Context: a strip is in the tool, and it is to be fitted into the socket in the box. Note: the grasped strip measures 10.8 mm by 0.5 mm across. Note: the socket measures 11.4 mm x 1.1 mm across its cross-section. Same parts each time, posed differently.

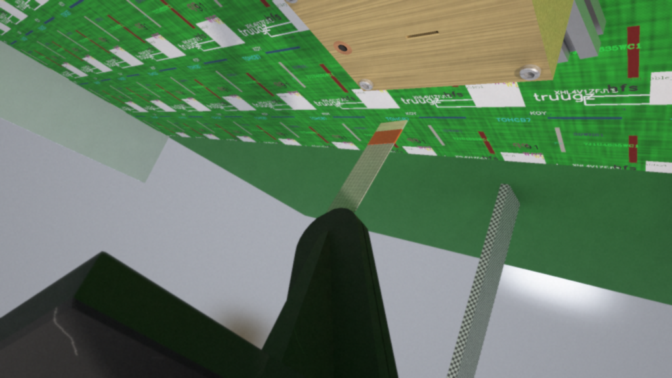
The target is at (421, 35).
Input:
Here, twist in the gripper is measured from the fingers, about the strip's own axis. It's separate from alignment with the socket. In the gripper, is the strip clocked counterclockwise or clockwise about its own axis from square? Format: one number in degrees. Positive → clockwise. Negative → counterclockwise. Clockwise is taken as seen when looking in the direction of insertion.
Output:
2.1
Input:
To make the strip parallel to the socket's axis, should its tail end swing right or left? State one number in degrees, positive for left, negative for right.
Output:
-8.6
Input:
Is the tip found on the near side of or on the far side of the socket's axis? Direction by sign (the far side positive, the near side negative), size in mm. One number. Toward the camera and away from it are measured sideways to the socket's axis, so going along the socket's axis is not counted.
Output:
7.2
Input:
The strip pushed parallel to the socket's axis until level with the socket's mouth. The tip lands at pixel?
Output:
(420, 49)

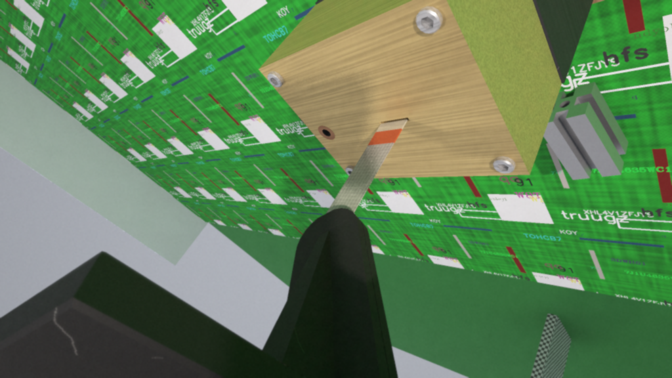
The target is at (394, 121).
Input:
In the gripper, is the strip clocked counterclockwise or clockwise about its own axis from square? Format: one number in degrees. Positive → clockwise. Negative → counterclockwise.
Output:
0.0
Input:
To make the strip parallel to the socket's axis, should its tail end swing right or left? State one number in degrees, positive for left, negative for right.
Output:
0.0
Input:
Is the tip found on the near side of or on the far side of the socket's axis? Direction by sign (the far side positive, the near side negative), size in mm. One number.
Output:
0.0
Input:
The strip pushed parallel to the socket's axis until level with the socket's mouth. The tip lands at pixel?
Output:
(394, 121)

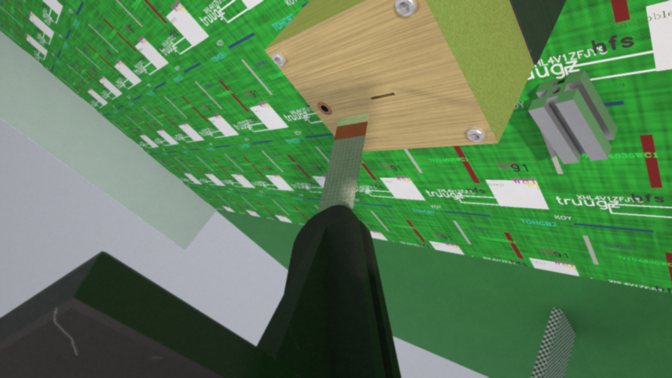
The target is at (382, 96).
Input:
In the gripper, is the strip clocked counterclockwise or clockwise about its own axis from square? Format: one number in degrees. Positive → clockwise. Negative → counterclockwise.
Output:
14.7
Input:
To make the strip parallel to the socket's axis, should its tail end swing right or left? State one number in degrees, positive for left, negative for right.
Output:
17.1
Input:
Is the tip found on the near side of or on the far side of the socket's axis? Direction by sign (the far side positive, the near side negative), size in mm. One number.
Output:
-5.2
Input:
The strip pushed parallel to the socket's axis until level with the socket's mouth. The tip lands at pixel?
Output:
(377, 82)

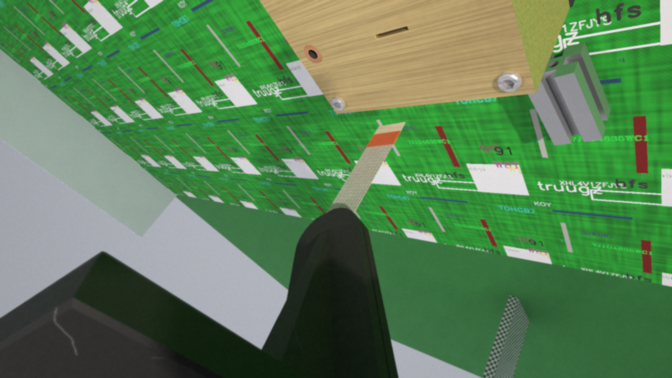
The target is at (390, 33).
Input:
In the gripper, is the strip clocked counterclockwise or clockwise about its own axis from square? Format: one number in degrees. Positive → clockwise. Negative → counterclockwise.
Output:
0.9
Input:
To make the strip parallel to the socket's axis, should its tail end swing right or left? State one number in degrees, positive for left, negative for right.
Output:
0.2
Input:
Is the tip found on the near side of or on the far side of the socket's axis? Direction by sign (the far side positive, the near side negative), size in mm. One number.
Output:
20.4
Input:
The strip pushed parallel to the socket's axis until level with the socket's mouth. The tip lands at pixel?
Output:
(406, 100)

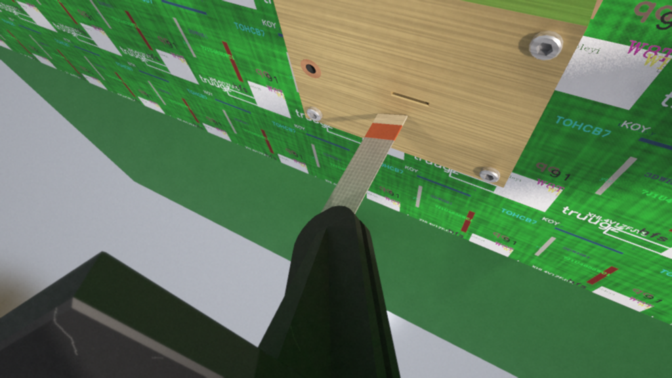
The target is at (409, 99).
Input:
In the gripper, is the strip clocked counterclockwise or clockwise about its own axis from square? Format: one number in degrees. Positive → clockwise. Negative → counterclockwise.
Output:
14.0
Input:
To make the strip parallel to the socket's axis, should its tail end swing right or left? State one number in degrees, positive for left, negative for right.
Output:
0.9
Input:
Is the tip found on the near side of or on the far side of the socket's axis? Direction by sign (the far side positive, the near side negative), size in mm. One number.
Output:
10.4
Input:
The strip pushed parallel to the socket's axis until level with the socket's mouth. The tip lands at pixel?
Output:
(392, 114)

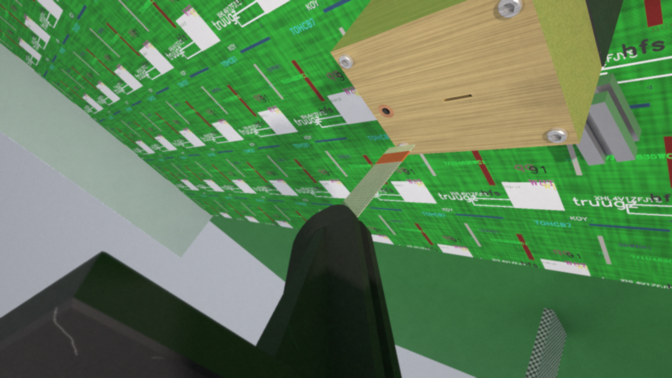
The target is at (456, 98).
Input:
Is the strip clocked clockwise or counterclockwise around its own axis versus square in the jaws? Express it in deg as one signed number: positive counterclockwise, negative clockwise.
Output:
-0.4
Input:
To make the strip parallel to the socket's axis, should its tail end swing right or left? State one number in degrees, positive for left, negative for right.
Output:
-6.8
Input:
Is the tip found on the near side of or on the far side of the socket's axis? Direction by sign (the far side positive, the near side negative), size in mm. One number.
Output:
1.1
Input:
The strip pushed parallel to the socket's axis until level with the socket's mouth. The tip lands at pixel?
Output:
(433, 89)

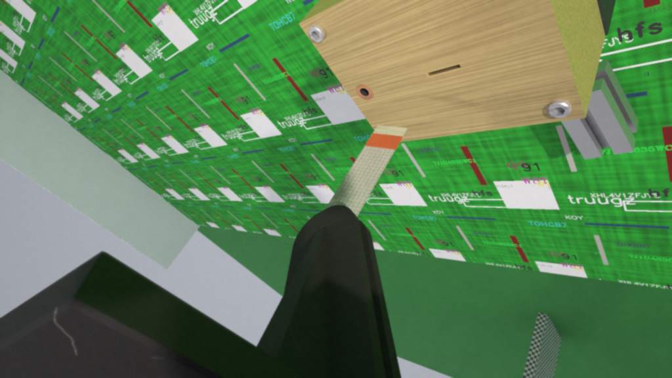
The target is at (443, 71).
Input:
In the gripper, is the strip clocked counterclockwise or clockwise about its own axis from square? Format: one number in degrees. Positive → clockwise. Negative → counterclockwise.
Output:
17.6
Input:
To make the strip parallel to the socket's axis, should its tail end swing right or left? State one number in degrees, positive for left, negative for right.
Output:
-1.3
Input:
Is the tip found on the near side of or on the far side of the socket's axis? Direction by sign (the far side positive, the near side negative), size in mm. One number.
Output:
13.4
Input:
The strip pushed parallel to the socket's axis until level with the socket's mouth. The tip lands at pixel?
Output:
(412, 90)

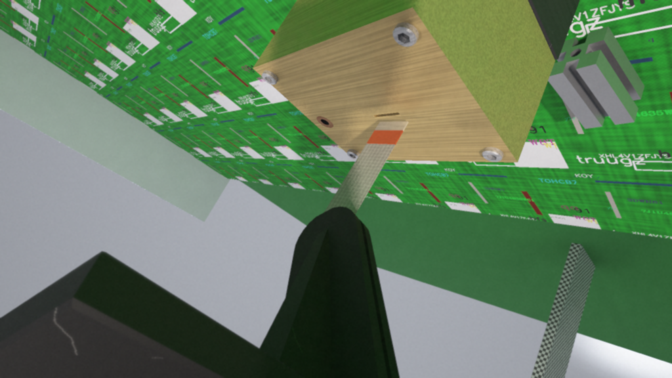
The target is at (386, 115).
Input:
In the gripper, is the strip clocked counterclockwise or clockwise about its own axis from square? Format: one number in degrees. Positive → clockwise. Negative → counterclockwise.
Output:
9.0
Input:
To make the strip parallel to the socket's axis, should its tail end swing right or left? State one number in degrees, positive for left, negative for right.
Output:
-3.8
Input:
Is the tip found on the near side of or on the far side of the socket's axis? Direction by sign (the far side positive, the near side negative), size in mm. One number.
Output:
-3.3
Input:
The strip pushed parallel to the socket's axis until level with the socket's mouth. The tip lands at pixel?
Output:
(397, 115)
